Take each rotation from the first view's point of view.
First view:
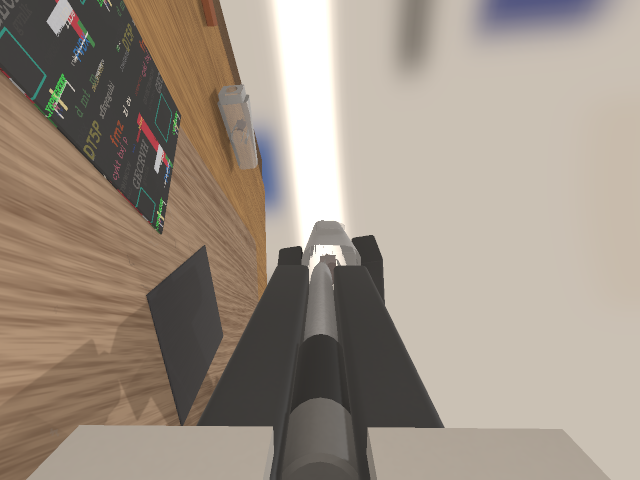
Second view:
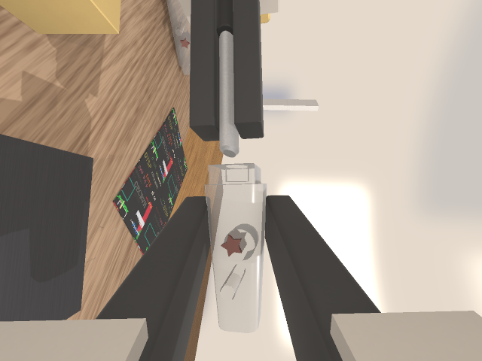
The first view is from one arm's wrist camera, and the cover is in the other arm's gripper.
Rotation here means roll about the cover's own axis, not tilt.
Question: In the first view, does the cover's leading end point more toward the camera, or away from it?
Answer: Toward

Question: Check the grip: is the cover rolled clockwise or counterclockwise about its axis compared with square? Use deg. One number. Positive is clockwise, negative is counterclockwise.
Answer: +11

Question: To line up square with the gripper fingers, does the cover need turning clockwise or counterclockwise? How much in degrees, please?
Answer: Counterclockwise, 11°
